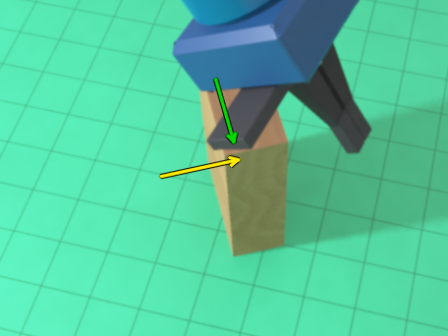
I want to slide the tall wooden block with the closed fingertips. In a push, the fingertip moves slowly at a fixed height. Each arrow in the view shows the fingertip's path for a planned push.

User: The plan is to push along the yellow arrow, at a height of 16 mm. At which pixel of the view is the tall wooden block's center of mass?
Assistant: [242, 153]

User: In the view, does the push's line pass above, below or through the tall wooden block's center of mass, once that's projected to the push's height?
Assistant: Above it

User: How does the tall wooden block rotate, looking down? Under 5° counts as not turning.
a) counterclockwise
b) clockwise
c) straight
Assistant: b
